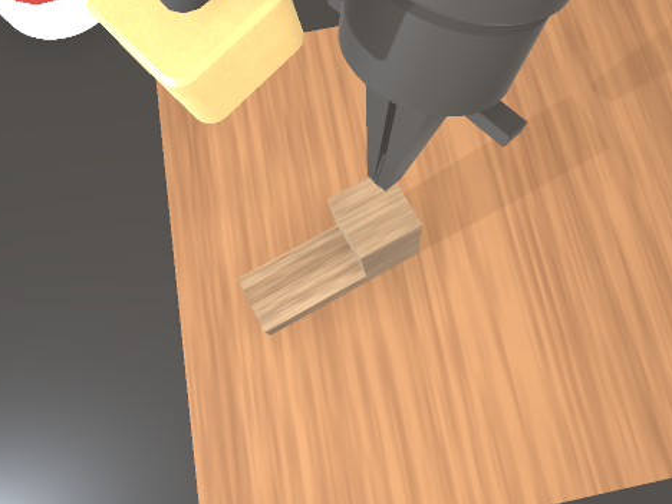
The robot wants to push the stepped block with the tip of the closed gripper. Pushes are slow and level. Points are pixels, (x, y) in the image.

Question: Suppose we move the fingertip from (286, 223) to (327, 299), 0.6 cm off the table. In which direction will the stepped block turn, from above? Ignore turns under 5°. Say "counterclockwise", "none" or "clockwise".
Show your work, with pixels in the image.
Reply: In the image, it goes mostly down.
The center of mass is at (352, 246). Projected to the push's height, it's at (354, 253).
The push's line passes left of the center of mass.
Pushing down, left of the center of mass, turns it counterclockwise.
Answer: counterclockwise
